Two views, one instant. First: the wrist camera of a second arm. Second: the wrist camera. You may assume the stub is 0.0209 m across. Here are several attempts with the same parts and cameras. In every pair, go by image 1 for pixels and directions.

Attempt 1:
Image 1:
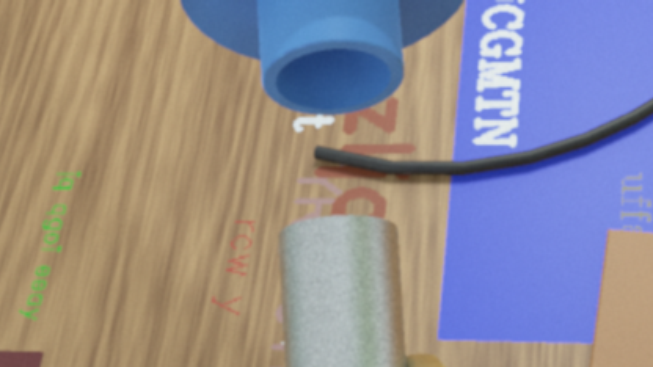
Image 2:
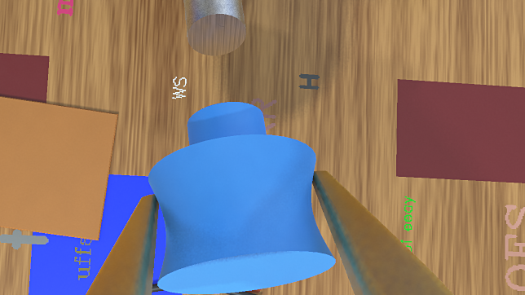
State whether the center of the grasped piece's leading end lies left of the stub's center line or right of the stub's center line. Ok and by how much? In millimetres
Right, 1 mm

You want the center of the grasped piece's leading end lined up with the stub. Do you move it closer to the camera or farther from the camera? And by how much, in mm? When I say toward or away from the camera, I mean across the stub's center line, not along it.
Closer, 7 mm

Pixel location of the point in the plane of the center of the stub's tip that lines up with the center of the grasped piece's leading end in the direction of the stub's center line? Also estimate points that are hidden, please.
[342, 244]

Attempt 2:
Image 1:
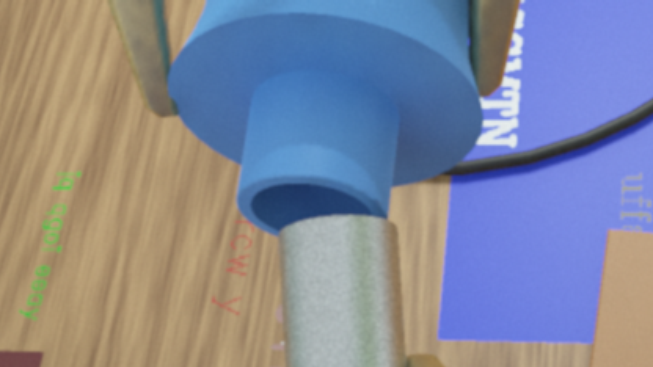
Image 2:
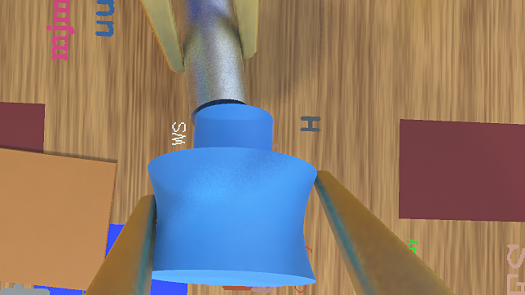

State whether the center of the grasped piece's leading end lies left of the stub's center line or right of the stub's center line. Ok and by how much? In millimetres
Left, 4 mm

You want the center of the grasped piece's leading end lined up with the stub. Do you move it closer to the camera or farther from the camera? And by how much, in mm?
Farther, 2 mm

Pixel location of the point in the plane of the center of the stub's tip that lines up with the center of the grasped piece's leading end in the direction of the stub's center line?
[312, 231]
